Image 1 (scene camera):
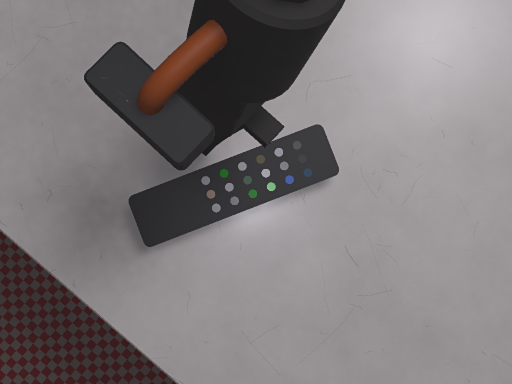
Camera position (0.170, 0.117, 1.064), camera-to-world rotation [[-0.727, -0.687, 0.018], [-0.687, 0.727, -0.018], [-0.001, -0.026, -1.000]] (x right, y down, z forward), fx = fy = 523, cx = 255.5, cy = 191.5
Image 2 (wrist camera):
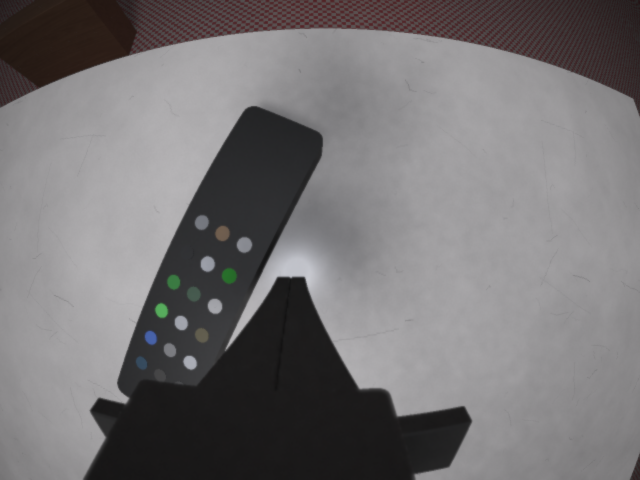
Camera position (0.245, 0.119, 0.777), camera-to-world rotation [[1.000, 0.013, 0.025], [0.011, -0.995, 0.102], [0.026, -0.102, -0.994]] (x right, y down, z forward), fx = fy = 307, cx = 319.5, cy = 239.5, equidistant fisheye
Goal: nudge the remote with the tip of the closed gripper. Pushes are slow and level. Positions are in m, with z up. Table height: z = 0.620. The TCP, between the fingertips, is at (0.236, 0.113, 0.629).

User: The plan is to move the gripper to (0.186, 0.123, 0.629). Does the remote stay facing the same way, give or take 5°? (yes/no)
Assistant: no

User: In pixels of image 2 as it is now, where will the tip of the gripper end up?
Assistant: (195, 261)

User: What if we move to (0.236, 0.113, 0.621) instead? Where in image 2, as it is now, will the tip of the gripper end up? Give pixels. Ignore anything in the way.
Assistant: (293, 283)

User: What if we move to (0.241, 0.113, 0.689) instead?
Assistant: (295, 292)
